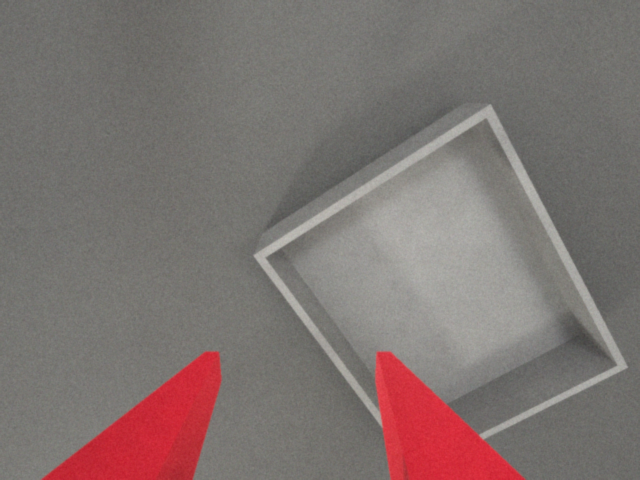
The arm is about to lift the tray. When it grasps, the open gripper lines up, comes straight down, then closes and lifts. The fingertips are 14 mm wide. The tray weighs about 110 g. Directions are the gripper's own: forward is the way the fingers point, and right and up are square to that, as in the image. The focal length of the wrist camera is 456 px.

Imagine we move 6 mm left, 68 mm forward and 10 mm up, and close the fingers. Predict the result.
It's held firmly, and lifts cleanly.
